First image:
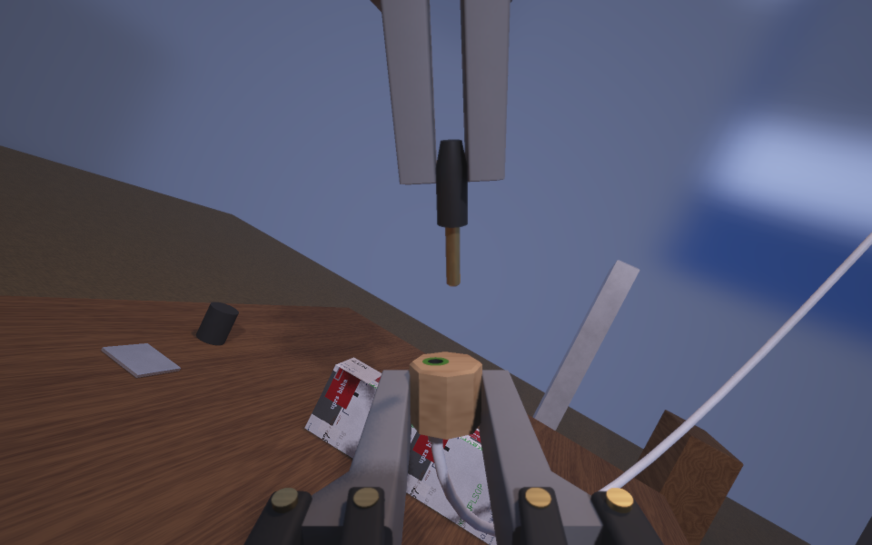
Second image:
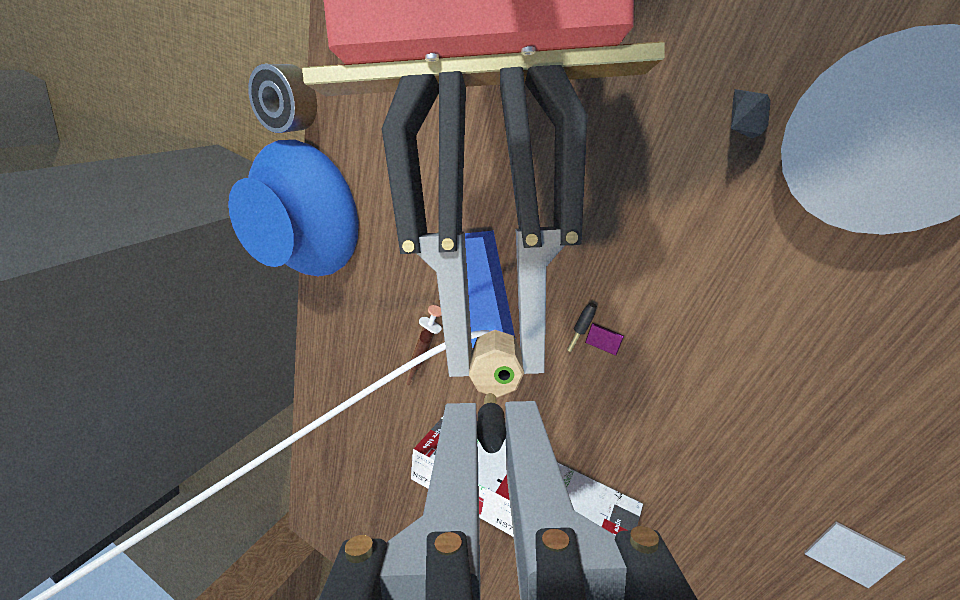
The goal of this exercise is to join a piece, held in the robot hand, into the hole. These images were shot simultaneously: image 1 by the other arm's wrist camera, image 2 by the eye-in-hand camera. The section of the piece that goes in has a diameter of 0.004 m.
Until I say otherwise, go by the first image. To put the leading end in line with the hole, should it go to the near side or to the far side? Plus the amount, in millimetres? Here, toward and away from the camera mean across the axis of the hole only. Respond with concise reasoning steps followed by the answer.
The first image: leading end at (453, 284), hole at (435, 361)
The second image: leading end at (490, 398), hole at (504, 375)
Let g be the gap along the axis, d the offset away from the first image's camera, and s the offset to the right in the first image
s ≈ 5.2 mm
In the first image it looks 21.4 mm out along the axis: 0.95 g + 0.31 d - 0.01 s = 21.4
In the second image it looks 7.7 mm out along the axis: 0.51 g + 0.86 d - 0.01 s = 7.7
Solving: g = 24.4 mm, d = -5.4 mm
Final answer: 5.4 mm to the far side

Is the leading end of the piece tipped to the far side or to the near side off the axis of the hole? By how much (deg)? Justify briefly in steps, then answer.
If it were straight, the piece would be seen about 82° from end-on
It's seen about 66° from end-on
Its tail end leans 82 - 66 = 16° to the near side, so its leading end points to the far side
Final answer: 16° to the far side

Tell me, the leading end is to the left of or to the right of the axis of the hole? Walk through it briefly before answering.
Leading end at (453, 284), hole at (435, 361)
Gap along the axis ≈ 24.2 mm
Pushed straight in, it lands at (453, 367)
Its miss has a component of 17.4 px right
Scale that way ≈ 3.36 px/mm
Offset = 17.4 / 3.36 = 5.2 mm
Final answer: Right
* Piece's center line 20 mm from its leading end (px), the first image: (452, 216)
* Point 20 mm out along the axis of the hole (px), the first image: (435, 296)
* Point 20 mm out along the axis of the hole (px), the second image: (505, 403)
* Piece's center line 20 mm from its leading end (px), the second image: (491, 417)
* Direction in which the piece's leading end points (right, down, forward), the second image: [0.01, -0.10, 1.00]
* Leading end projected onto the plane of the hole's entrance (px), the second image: (490, 363)

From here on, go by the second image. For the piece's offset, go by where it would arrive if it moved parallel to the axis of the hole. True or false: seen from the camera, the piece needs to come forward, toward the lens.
False

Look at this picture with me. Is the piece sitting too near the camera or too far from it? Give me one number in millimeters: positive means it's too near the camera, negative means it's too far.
+5.1 mm
